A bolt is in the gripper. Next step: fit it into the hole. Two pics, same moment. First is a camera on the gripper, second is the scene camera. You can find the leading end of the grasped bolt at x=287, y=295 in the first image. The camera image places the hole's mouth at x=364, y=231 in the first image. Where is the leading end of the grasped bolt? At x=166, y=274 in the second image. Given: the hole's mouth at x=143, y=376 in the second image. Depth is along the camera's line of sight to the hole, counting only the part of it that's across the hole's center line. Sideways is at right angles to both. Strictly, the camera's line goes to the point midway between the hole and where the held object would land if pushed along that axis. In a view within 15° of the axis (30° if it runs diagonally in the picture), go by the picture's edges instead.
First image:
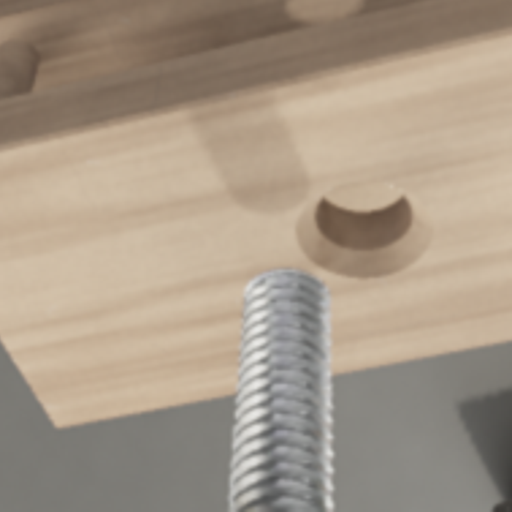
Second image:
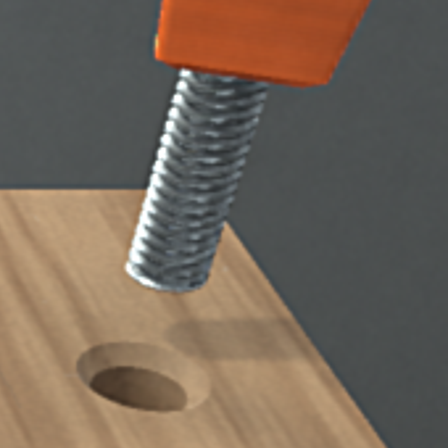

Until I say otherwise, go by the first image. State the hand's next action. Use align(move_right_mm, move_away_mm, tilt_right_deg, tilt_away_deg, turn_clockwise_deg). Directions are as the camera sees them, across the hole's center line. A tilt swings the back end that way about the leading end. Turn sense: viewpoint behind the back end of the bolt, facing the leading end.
align(7.0, 0.3, 0, 0, 0)
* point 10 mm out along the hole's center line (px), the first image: x=367, y=325
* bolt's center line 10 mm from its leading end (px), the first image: x=283, y=401
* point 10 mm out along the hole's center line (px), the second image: x=171, y=283
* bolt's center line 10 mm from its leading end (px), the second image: x=195, y=178
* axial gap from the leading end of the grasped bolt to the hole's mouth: 7 mm
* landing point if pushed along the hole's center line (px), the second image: x=146, y=340
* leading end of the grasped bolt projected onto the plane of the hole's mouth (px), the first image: x=289, y=228
